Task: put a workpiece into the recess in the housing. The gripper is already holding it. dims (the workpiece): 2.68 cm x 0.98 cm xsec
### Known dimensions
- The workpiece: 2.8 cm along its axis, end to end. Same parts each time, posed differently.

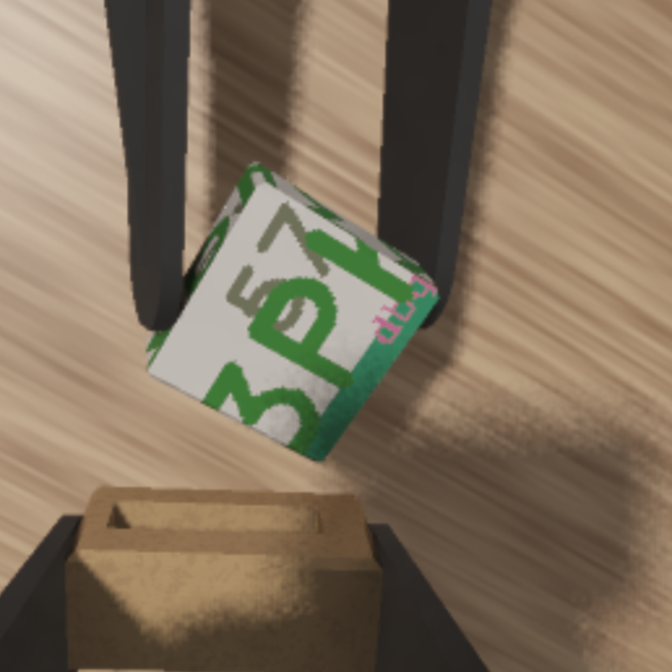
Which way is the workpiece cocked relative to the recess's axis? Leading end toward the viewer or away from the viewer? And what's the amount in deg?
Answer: Away, 10°
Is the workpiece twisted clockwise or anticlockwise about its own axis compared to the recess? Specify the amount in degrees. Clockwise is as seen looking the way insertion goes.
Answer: Anticlockwise, 9°
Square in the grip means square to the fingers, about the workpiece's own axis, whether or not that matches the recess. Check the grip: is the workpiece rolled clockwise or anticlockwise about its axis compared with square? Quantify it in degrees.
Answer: Clockwise, 11°
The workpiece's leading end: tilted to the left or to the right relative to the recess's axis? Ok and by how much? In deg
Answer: Left, 29°
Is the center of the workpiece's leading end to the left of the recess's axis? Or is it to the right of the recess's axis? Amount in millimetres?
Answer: Right, 2 mm
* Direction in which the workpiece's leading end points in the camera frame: [-0.53, 0.72, 0.45]

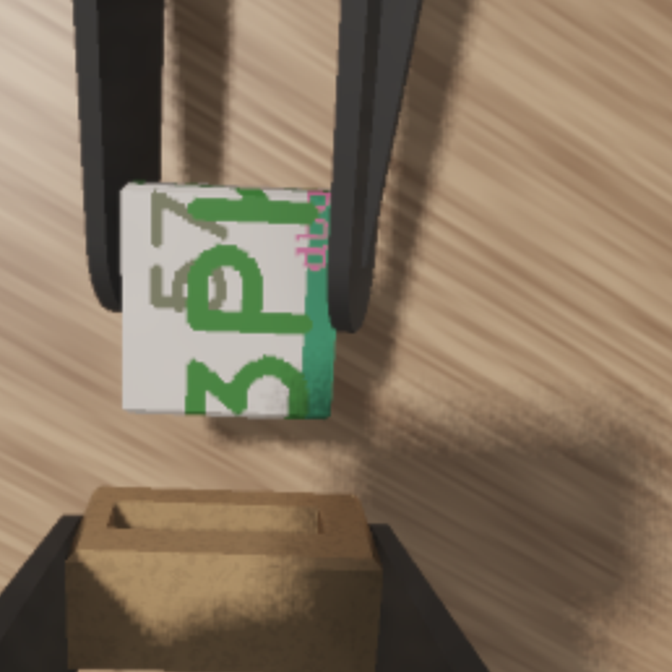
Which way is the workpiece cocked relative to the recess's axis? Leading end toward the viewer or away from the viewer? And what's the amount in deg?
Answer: 0°
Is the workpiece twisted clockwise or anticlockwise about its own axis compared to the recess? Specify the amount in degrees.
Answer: 0°
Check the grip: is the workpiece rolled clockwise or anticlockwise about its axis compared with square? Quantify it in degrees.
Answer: Anticlockwise, 15°
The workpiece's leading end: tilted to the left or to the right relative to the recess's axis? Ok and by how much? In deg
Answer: 0°
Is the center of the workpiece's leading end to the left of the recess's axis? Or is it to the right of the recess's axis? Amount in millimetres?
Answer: Right, 1 mm
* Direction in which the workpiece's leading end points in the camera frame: [-0.04, 0.92, 0.38]

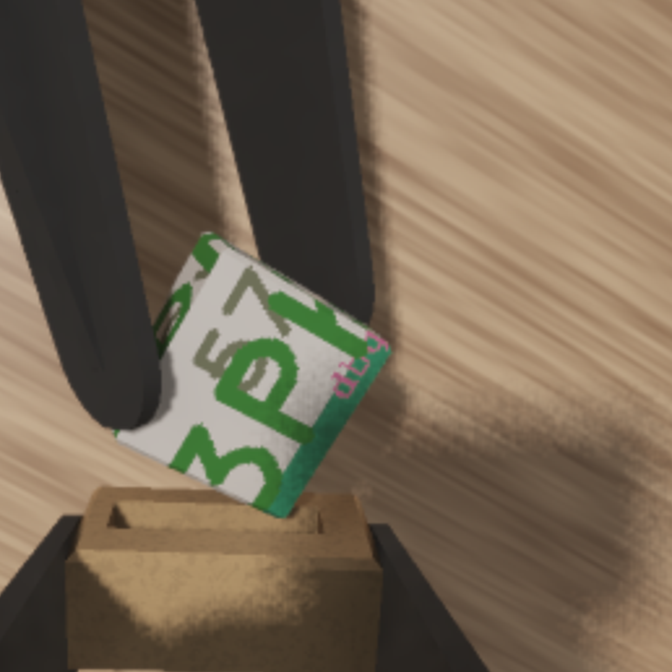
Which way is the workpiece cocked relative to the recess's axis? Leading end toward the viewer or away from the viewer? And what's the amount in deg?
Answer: 0°
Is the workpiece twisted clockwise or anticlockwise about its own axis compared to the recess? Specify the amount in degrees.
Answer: Anticlockwise, 18°
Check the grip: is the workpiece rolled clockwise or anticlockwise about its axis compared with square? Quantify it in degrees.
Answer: Clockwise, 28°
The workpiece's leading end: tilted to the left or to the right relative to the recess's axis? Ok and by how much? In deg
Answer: Left, 29°
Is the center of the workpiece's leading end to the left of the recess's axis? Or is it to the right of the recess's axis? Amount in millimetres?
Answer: Left, 3 mm
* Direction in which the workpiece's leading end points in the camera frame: [-0.52, 0.80, 0.30]

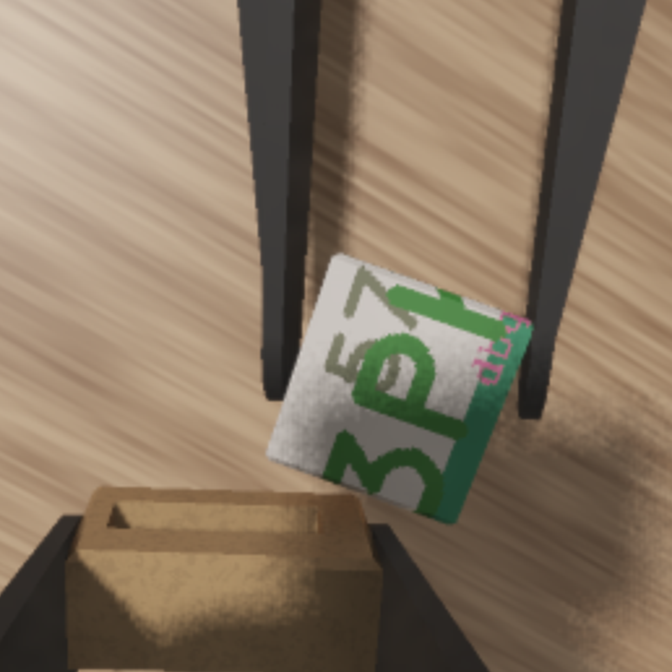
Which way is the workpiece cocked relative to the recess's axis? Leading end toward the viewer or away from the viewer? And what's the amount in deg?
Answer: Toward, 4°
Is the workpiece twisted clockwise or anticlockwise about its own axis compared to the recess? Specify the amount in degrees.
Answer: Clockwise, 11°
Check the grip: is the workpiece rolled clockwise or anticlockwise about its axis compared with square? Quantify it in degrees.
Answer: Anticlockwise, 1°
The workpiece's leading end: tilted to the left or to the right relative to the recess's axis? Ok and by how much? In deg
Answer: Left, 16°
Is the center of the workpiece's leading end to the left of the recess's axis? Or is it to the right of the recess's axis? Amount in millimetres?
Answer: Right, 20 mm
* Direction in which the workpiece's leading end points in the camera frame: [-0.32, 0.90, 0.31]

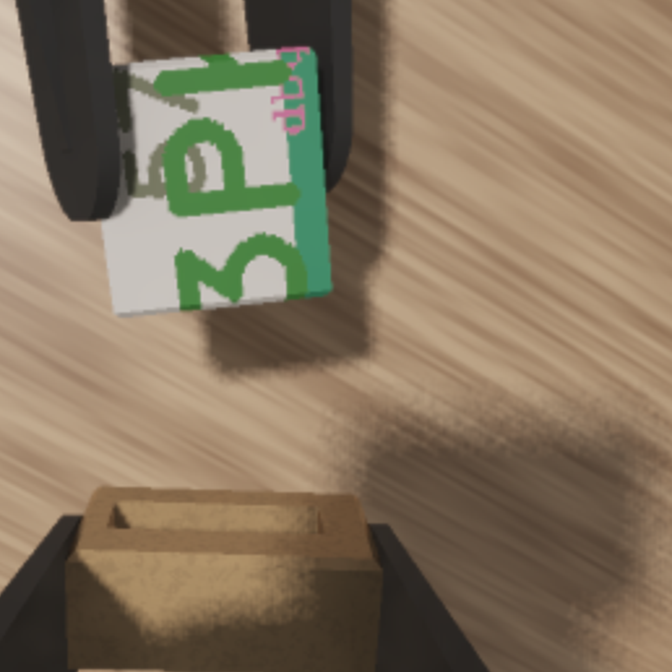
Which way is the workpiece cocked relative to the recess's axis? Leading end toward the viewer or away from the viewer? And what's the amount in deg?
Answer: Toward, 1°
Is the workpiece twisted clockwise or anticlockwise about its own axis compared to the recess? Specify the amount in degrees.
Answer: Anticlockwise, 5°
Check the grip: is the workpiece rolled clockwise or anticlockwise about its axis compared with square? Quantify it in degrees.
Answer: Clockwise, 21°
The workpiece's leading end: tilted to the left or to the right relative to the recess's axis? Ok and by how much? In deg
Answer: Right, 8°
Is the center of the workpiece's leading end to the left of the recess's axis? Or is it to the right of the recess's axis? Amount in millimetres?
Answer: 0 mm
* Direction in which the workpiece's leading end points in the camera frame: [0.09, 0.92, 0.37]

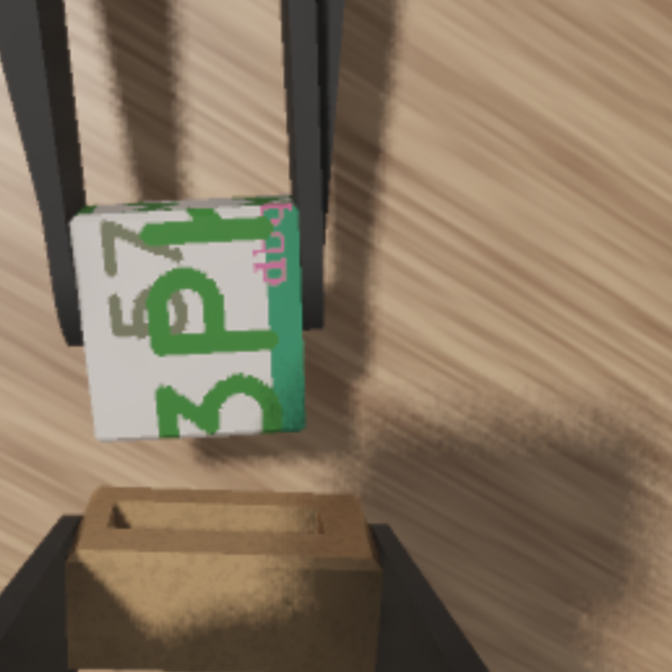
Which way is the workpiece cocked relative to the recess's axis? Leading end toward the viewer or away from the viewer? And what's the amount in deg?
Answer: Away, 4°
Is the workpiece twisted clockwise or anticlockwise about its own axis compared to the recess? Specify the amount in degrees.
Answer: 0°
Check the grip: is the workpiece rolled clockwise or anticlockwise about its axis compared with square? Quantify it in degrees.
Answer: 0°
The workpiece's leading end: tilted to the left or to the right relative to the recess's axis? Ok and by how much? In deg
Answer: Right, 5°
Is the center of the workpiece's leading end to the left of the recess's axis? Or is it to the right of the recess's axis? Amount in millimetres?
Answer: Left, 2 mm
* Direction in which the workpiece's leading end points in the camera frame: [0.05, 0.89, 0.46]

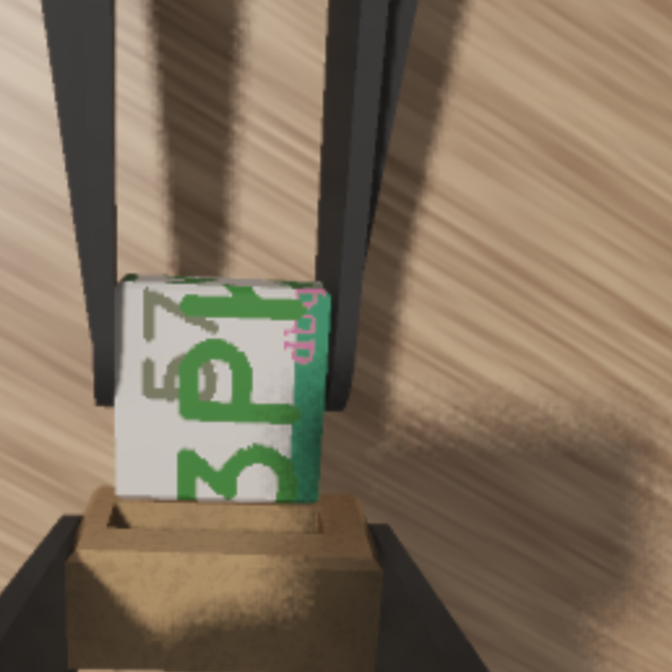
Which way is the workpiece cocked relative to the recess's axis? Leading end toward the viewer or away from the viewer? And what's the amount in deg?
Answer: 0°
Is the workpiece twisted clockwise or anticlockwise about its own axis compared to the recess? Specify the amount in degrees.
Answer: 0°
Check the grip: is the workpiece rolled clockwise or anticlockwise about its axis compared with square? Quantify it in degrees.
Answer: Clockwise, 5°
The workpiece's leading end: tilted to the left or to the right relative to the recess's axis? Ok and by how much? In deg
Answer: 0°
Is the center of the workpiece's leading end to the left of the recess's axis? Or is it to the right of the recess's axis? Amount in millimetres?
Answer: 0 mm
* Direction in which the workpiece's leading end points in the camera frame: [-0.04, 0.92, 0.38]

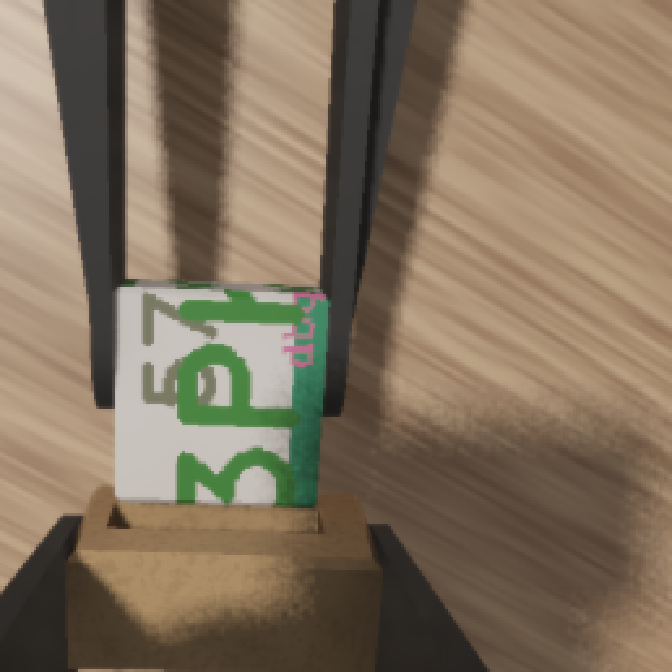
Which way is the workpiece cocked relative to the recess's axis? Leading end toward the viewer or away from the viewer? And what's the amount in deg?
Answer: 0°
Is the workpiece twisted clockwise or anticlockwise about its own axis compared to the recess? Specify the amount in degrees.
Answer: 0°
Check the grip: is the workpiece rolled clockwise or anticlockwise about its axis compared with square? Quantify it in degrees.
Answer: 0°
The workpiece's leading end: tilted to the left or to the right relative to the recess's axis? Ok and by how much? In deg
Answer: 0°
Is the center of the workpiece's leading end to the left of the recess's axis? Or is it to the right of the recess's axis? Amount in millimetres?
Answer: 0 mm
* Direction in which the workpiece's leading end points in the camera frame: [-0.04, 0.92, 0.38]
